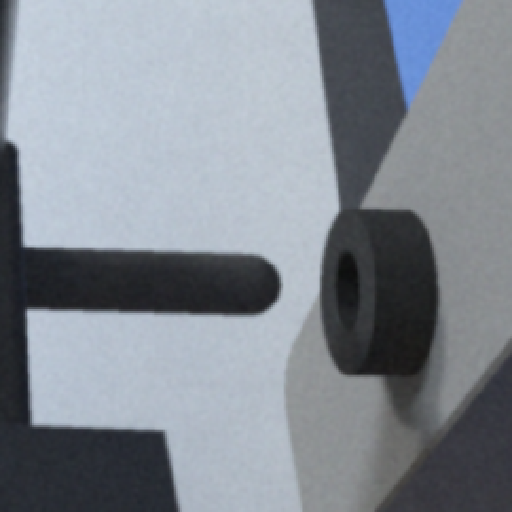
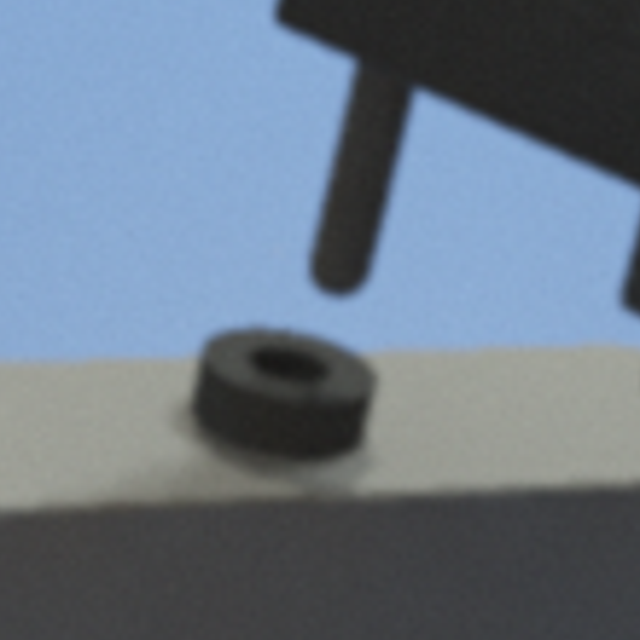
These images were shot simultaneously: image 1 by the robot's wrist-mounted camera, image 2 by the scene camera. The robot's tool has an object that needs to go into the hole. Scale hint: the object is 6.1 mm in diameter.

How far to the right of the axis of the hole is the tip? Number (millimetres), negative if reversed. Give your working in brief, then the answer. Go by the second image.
Tip at [333, 295], hole at [289, 363]
Gap along the axis ≈ 7.6 mm
Pushed straight in, it lands at [317, 367]
Its miss has a component of 28.3 px right
Scale that way ≈ 10.58 px/mm
Offset = 28.3 / 10.58 = 2.7 mm
Final answer: +2.7
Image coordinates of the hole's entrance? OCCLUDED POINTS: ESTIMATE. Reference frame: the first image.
[345, 291]
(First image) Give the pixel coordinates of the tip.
[279, 285]
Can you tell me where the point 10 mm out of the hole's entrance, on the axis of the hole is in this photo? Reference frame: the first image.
[248, 289]
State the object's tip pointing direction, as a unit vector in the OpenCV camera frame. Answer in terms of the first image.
[1.00, 0.04, 0.09]
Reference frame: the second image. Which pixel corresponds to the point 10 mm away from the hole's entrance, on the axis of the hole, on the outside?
[309, 267]
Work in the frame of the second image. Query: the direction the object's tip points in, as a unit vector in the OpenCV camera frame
[-0.16, 0.86, 0.48]
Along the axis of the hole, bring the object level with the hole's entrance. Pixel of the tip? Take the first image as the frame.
[354, 287]
